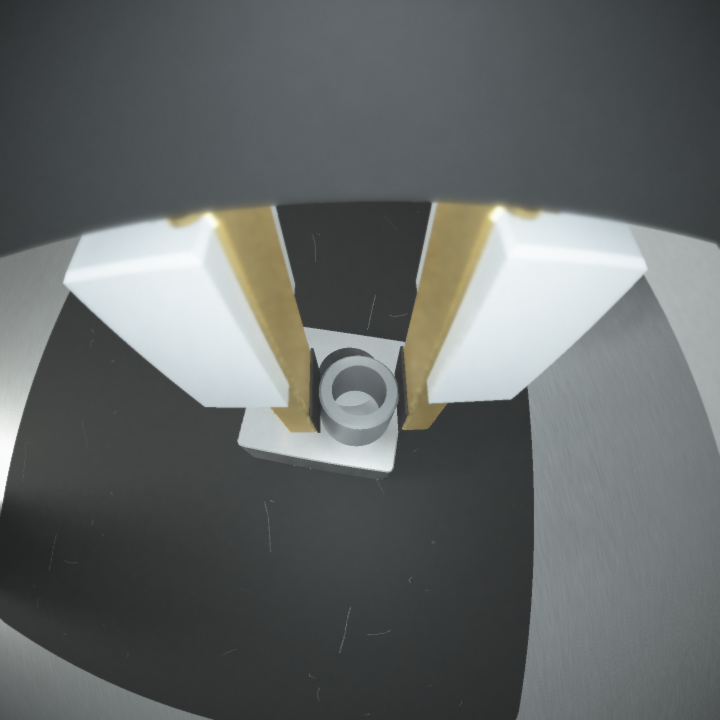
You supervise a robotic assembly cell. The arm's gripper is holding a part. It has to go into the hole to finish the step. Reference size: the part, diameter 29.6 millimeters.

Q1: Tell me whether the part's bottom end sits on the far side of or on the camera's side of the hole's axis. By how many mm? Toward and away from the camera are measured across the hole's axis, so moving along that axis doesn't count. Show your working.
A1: Lower end at (355, 412), hole at (349, 375)
Gap along the axis ≈ 11.1 mm
Pushed straight in, it lands at (355, 420)
Its miss has a component of 44.0 px towards the camera
Scale that way ≈ 2.05 px/mm
Offset = 44.0 / 2.05 = 21.5 mm
Answer: Camera's side, 21.5 mm
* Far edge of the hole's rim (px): (350, 347)
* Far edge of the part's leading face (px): (356, 380)
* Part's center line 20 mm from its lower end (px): (358, 393)
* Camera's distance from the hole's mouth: 17.7 cm
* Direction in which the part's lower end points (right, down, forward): [-0.08, 0.48, 0.87]
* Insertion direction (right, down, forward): [-0.04, 0.43, 0.90]
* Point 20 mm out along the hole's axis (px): (349, 357)
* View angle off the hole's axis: 23 degrees
